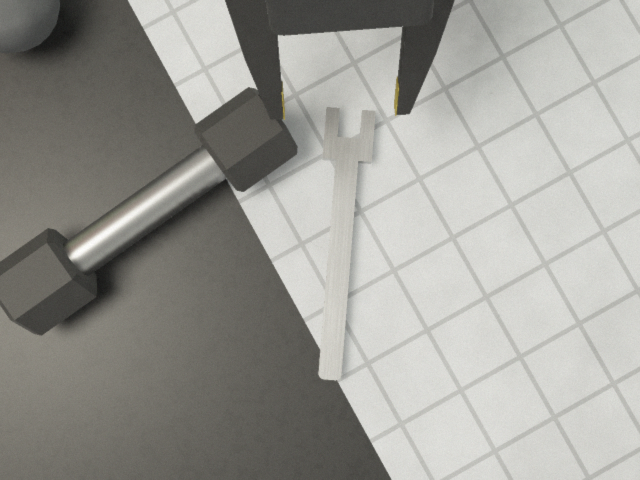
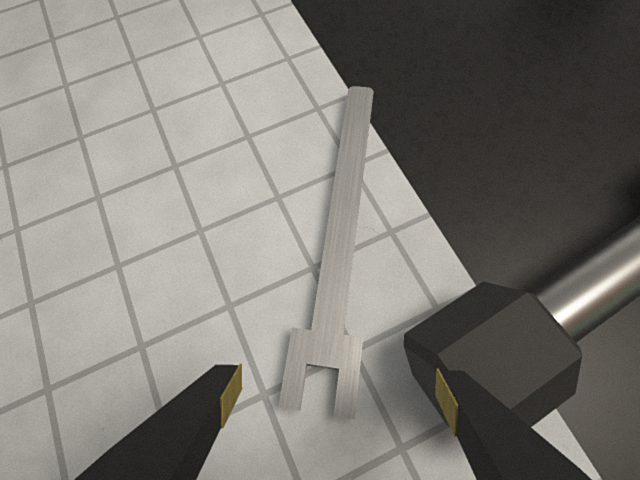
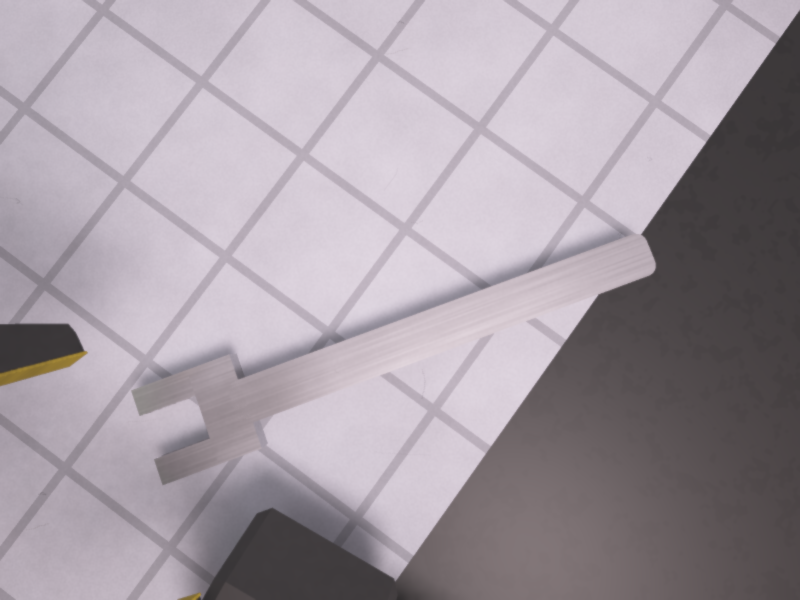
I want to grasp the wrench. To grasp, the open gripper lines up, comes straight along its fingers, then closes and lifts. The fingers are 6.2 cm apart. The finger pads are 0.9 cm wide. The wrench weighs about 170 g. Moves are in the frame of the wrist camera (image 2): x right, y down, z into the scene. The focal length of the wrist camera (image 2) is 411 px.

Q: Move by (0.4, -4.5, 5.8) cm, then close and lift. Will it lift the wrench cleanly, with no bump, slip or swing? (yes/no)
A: yes

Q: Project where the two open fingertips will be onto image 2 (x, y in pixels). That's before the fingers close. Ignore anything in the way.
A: (273, 238) and (408, 240)
